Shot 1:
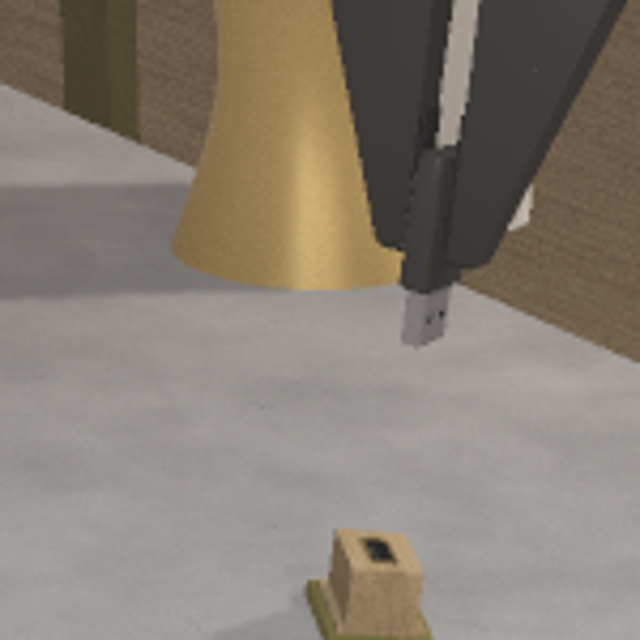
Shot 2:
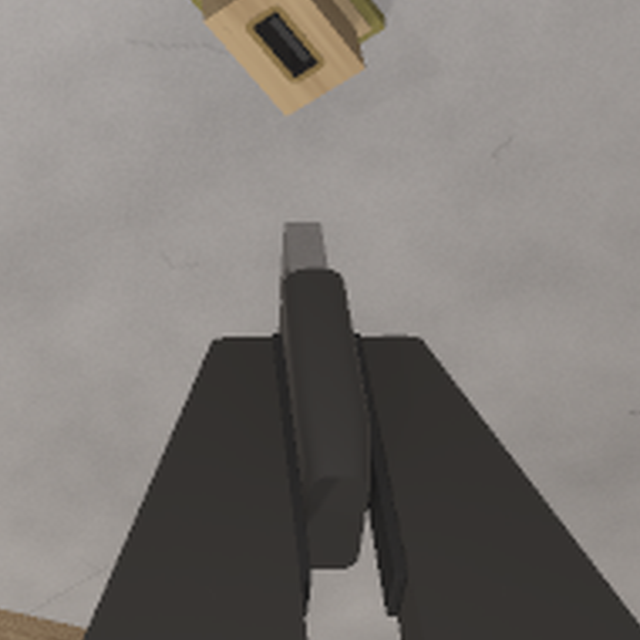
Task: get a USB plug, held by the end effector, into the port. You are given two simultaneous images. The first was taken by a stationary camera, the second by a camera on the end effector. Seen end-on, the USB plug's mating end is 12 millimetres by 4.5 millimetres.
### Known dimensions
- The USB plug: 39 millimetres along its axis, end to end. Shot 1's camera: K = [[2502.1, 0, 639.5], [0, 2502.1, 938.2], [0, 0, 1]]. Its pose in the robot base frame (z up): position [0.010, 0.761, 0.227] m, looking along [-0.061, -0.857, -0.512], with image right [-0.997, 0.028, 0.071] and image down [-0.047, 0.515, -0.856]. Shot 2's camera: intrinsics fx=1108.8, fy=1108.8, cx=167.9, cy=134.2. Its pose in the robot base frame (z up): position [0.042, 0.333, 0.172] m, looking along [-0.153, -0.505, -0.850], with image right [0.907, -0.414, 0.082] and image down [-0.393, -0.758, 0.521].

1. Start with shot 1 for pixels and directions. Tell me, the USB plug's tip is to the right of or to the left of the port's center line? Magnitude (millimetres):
Right, 2.8 mm

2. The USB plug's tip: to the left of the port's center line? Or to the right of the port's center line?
Right

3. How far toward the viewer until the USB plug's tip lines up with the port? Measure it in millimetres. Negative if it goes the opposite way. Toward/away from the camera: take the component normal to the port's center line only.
1.8

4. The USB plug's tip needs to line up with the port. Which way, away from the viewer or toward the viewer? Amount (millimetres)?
Toward, 1.8 mm

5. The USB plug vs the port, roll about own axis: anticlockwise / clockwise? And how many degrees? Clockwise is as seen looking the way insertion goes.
Clockwise, 37.9 degrees

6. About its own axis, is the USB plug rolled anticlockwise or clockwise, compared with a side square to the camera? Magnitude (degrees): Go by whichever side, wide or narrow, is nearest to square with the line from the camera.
Hard to tell from this view: somewhere between 28.0 degrees clockwise and 7.0 degrees anticlockwise. I'd look again from closer, or from another side.

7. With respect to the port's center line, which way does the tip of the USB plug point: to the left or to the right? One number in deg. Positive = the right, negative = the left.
0.1

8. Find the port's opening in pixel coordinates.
[379, 550]

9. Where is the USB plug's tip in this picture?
[422, 339]

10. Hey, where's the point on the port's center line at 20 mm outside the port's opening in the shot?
[391, 464]

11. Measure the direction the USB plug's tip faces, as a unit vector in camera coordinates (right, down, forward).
[-0.18, 0.86, 0.48]

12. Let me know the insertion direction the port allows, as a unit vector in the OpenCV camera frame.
[-0.18, 0.86, 0.48]

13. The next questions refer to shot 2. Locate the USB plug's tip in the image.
[299, 256]

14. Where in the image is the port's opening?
[285, 45]

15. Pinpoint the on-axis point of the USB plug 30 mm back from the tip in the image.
[325, 448]

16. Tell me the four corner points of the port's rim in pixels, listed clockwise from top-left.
[251, 26], [276, 10], [319, 63], [295, 78]

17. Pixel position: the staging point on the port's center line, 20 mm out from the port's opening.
[296, 116]

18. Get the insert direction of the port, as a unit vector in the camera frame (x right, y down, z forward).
[0.01, -0.58, 0.81]

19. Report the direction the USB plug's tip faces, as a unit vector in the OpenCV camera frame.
[0.01, -0.58, 0.81]

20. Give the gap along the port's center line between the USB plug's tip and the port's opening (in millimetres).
47.4 mm

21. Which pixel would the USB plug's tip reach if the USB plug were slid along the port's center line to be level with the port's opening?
[273, 60]

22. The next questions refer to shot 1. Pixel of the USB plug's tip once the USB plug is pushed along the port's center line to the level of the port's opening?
[392, 550]

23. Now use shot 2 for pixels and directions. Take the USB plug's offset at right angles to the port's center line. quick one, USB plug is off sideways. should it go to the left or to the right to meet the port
to the right

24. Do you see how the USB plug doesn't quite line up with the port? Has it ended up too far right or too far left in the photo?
It's ended up too far left.
